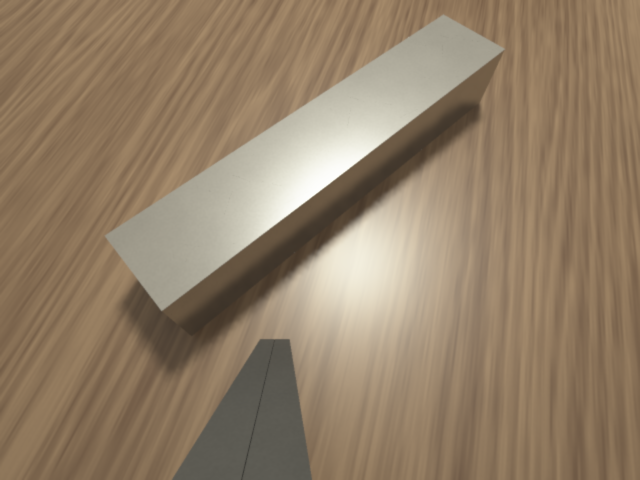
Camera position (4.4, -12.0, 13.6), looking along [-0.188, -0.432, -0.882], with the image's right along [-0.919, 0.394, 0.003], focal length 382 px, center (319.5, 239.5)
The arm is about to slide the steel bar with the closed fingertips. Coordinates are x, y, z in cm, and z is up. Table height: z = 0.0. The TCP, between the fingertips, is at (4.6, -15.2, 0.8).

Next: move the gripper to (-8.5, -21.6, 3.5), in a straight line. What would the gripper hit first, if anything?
Nothing

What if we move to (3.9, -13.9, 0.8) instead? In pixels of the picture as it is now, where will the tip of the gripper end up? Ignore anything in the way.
(309, 375)

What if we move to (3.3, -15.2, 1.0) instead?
(311, 330)

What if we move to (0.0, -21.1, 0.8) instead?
(329, 172)
